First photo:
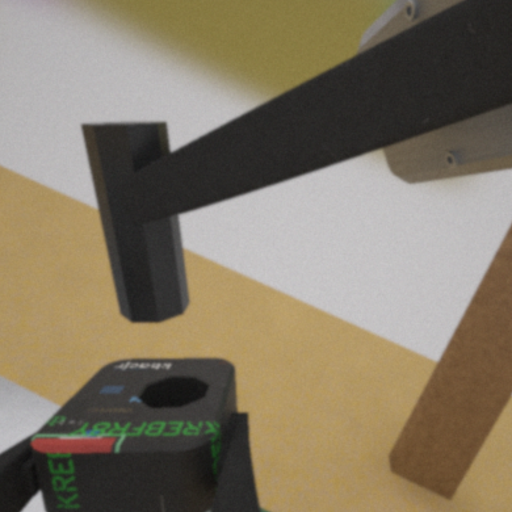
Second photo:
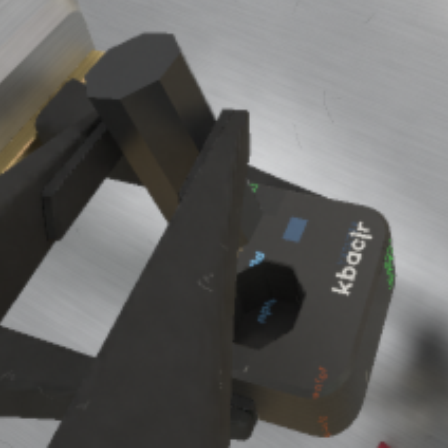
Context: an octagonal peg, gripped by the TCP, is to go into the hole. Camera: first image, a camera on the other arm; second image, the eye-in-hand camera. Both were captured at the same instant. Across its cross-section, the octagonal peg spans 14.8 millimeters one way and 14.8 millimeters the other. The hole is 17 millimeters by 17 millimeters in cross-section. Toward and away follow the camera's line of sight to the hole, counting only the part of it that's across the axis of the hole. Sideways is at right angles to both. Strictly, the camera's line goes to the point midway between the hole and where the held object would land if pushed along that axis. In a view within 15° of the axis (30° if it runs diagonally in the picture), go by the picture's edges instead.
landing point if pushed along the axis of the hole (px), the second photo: (246, 290)
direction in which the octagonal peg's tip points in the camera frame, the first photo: [0.01, 0.90, 0.43]
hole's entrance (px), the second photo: (260, 301)
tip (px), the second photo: (222, 223)
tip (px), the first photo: (156, 308)
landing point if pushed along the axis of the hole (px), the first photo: (165, 397)

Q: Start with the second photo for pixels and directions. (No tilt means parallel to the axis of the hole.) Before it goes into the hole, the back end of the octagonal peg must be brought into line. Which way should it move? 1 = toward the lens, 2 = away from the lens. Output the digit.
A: 1

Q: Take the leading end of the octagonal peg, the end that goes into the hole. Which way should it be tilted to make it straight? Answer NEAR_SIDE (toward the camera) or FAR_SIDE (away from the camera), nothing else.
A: FAR_SIDE
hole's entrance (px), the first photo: (174, 390)
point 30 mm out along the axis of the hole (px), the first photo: (164, 279)
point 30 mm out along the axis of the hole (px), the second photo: (231, 213)

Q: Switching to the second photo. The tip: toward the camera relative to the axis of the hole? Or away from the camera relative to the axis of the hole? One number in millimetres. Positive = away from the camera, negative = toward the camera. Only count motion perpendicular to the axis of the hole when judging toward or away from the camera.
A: 3.6
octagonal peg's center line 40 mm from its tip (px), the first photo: (125, 127)
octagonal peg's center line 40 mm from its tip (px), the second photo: (134, 67)

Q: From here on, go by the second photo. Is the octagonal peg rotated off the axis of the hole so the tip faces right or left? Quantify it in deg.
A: right, 7 degrees

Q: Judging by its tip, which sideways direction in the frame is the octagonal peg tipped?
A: Right
